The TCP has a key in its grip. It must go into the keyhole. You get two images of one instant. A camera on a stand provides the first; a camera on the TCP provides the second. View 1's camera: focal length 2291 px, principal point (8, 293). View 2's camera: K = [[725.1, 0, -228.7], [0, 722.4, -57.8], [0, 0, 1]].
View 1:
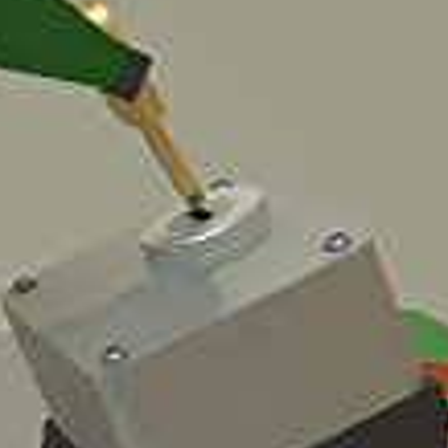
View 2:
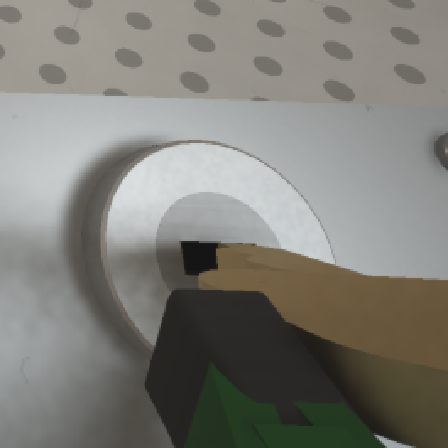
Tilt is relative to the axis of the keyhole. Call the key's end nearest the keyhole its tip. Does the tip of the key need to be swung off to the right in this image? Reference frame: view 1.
No.

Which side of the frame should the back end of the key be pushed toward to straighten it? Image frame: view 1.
Right

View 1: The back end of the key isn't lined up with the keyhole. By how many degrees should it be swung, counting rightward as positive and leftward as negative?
+9°

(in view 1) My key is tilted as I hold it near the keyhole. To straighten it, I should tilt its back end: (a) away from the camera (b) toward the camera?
b
